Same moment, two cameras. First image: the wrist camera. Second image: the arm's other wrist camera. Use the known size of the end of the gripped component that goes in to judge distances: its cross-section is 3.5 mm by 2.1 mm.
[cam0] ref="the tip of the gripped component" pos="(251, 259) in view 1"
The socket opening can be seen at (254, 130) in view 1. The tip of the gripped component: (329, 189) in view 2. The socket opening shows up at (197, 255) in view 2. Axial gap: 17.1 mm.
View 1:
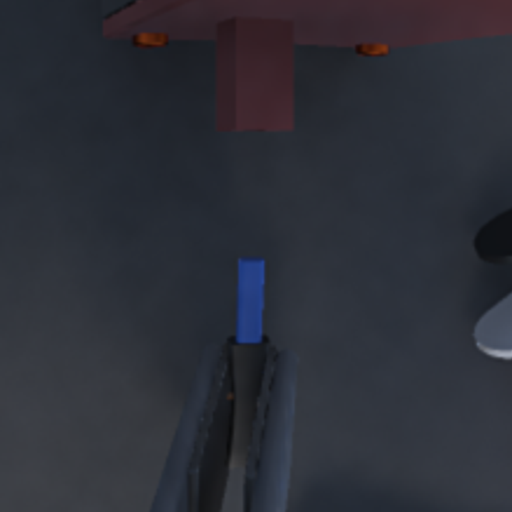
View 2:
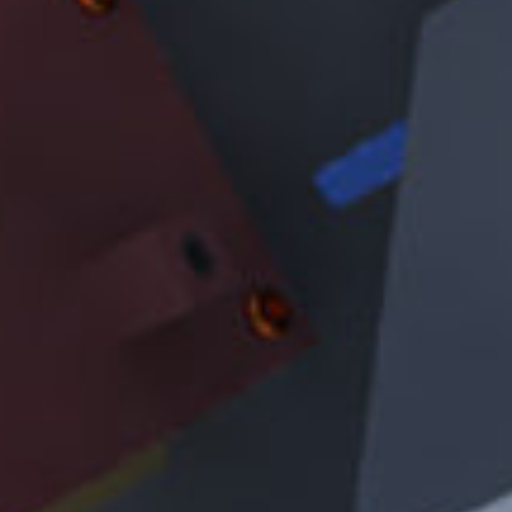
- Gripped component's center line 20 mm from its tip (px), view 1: (246, 390)
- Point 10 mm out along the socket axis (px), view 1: (254, 207)
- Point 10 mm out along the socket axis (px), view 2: (267, 221)
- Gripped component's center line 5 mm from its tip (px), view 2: (374, 162)
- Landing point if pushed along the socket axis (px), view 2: (205, 252)
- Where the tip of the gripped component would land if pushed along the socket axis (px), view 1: (250, 131)

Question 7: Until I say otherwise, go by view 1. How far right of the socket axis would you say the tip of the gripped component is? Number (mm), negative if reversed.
-0.5

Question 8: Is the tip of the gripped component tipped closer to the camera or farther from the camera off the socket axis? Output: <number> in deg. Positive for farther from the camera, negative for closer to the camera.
-13.2

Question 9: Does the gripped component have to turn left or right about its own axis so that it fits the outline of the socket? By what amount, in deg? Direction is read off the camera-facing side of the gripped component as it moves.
Can't tell exactly from this view: somewhere between 9.0 deg left and 27.0 deg right. I'd look again from closer, or from another side.

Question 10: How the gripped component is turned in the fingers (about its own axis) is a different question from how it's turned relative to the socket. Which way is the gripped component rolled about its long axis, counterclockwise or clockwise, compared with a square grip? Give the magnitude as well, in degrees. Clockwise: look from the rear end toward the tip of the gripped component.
Can't tell exactly from this view: probably between 40.0 deg clockwise and 3.0 deg clockwise. A closer look or another angle would help.

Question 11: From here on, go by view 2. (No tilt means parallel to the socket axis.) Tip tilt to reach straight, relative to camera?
13.2° away from the camera.
